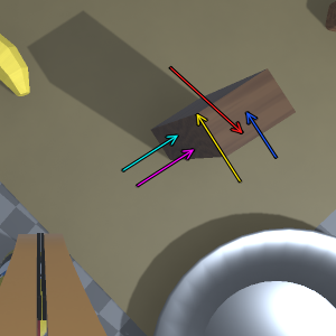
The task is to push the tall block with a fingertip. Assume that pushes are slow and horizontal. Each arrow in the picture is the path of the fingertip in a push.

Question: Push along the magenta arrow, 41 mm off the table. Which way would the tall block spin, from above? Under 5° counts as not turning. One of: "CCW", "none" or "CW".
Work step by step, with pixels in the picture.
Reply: The push goes from [137, 185] to [192, 150].
In the picture, it goes mostly right.
The center of mass is at [210, 122]. Projected to the push's height, it's at [205, 123].
The push's line passes below the center of mass.
Pushing right, below the center of mass, turns it counterclockwise.
Answer: CCW
